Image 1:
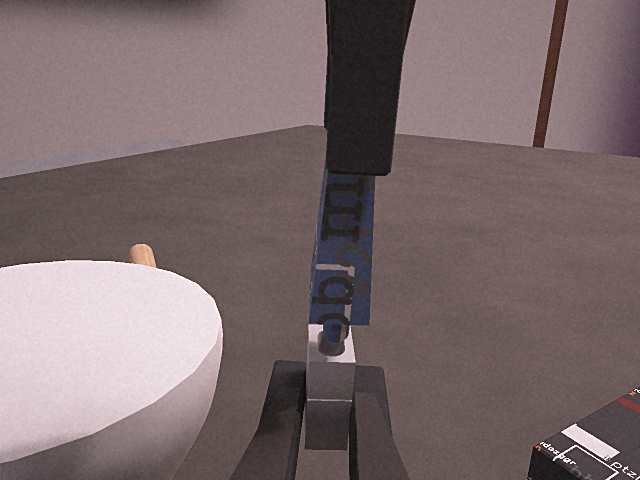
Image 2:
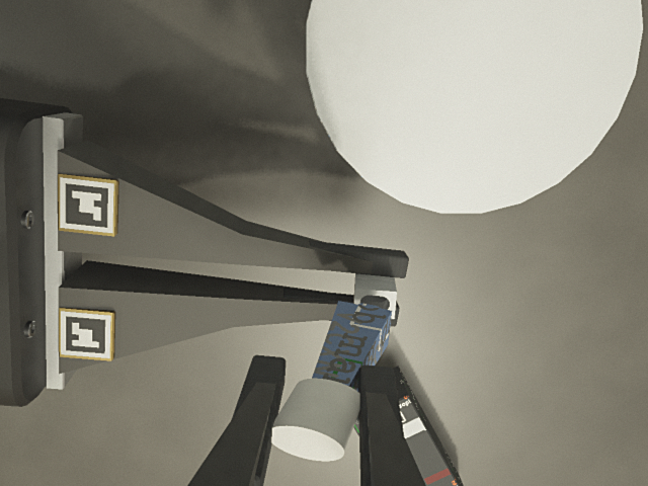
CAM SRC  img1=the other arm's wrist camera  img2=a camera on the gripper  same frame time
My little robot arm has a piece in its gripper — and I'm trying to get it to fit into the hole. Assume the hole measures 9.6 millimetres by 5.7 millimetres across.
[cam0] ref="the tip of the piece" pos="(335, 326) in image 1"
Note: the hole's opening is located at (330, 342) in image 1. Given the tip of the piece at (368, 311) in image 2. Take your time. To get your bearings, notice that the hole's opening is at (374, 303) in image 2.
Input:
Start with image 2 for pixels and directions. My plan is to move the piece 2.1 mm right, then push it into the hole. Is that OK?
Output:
No. Tilt the piece's back end 11 deg right and 2 deg farther from the camera, pivoting on its tip. Then make that move, and guide it straight in.
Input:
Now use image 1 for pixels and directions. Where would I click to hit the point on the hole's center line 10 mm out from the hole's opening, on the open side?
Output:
(333, 301)
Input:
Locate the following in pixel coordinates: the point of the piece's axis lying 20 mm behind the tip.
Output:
(342, 247)
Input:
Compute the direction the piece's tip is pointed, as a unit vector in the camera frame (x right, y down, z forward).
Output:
[-0.05, 0.81, 0.58]
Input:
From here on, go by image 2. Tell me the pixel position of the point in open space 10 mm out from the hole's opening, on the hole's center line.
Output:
(375, 317)
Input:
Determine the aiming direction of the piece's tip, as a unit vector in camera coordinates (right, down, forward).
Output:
[0.26, -0.26, 0.93]
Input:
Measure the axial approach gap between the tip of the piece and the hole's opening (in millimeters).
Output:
5.4
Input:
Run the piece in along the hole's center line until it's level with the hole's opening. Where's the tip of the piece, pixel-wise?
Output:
(368, 304)
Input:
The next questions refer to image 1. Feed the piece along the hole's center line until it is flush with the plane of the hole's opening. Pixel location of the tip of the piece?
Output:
(333, 348)
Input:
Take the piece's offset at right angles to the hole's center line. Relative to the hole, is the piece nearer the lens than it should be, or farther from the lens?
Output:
Nearer
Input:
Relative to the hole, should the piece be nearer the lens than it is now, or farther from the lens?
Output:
Farther
